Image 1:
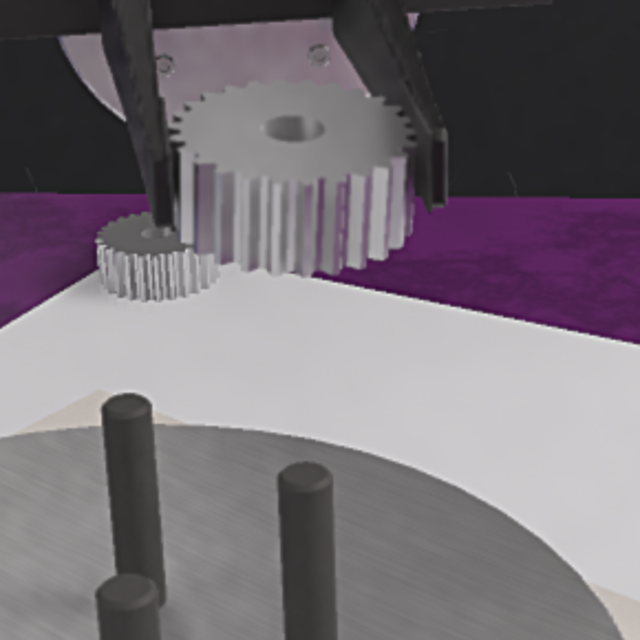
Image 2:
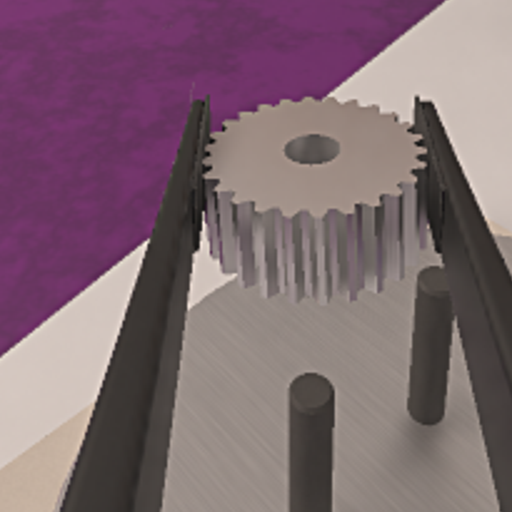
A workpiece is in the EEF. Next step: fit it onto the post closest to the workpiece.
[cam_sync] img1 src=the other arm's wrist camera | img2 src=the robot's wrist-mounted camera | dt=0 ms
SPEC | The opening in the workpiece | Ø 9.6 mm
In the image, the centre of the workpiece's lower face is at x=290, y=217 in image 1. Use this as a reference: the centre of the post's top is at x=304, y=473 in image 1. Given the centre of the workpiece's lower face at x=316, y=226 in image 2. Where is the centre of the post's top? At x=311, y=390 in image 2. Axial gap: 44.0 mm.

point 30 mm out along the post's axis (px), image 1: x=298, y=308
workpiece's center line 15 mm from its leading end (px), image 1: x=293, y=130
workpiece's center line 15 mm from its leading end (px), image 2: x=312, y=150
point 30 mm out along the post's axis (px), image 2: x=313, y=272
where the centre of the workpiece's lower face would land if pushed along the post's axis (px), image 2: x=313, y=407
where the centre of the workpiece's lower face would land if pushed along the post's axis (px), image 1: x=300, y=462
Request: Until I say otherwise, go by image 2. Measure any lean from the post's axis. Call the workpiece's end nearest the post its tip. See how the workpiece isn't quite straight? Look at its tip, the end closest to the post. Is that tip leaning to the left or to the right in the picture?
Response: Right
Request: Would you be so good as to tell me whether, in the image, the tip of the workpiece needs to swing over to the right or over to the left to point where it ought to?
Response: It needs to swing 3° over to the left.
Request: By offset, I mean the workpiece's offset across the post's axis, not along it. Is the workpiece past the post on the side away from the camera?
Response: No
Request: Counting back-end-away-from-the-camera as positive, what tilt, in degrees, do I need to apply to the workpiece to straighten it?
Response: -6 degrees
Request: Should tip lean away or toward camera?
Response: away
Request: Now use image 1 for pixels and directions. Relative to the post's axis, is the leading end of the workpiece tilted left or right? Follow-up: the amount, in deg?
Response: left, 4 degrees
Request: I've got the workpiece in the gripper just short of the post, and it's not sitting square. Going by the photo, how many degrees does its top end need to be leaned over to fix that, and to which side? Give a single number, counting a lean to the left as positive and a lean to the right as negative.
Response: 4°
